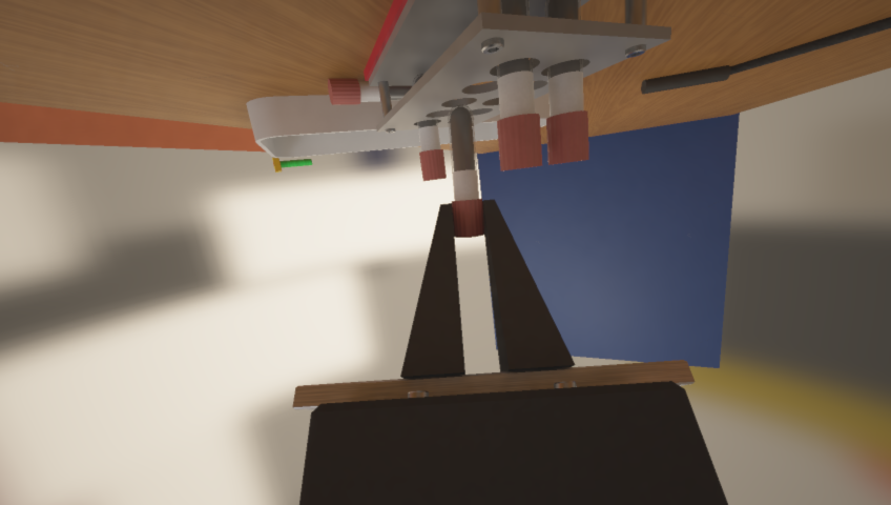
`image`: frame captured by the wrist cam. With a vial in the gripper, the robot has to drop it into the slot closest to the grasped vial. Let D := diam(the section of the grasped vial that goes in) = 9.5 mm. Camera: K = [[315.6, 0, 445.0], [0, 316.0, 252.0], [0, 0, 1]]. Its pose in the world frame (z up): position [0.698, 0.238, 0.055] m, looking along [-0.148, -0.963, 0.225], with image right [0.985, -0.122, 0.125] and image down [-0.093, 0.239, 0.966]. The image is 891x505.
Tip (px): (459, 104)
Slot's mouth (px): (459, 102)
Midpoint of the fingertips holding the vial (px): (467, 207)
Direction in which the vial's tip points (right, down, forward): [-0.09, -0.98, -0.18]
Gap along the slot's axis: 1.7 mm
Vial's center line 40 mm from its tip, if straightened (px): (471, 214)
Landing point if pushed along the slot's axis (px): (459, 99)
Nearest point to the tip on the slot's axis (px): (459, 107)
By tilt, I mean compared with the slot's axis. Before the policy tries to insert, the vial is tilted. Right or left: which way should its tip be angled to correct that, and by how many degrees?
Left, 2 degrees
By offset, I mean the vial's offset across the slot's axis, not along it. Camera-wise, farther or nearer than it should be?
Nearer
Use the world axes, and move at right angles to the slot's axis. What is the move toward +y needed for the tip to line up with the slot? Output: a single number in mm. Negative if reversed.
-4.5
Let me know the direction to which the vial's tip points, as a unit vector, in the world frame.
[0.03, -0.05, -1.00]
